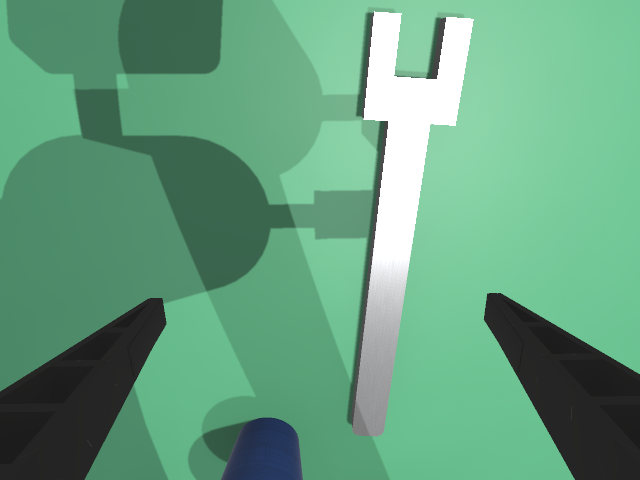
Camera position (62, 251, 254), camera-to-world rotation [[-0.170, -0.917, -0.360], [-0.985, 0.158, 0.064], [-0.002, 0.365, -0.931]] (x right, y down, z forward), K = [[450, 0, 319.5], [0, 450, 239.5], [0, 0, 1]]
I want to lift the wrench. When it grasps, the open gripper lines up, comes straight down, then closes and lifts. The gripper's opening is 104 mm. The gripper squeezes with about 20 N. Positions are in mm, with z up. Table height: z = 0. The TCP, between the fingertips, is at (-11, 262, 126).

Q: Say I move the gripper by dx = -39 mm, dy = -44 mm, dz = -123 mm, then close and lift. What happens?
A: It's held firmly, and lifts cleanly.

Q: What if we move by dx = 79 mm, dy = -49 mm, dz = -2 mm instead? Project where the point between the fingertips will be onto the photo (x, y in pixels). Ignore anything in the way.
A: (462, 13)

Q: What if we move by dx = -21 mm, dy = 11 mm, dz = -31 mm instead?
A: (304, 317)
